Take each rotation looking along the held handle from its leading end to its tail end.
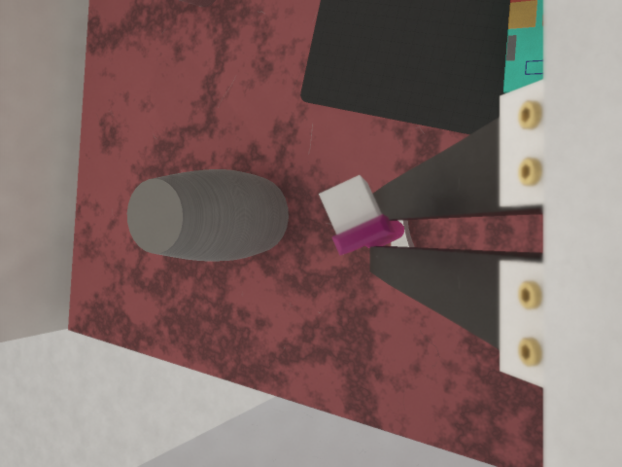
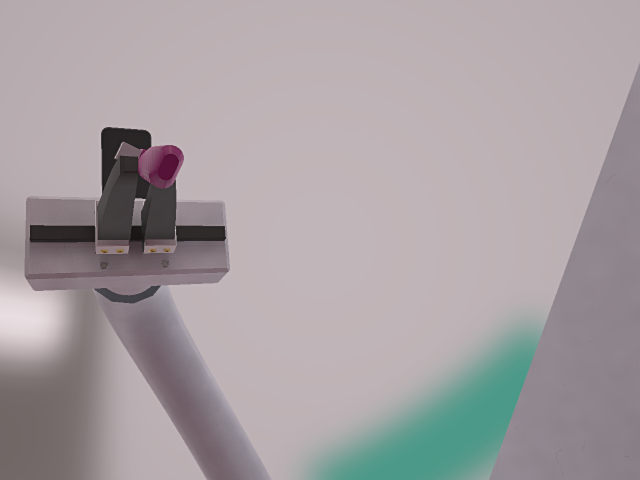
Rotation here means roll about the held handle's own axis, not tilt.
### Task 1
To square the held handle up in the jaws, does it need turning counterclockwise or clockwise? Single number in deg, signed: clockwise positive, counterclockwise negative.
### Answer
-24.1
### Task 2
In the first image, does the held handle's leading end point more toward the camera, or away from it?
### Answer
away
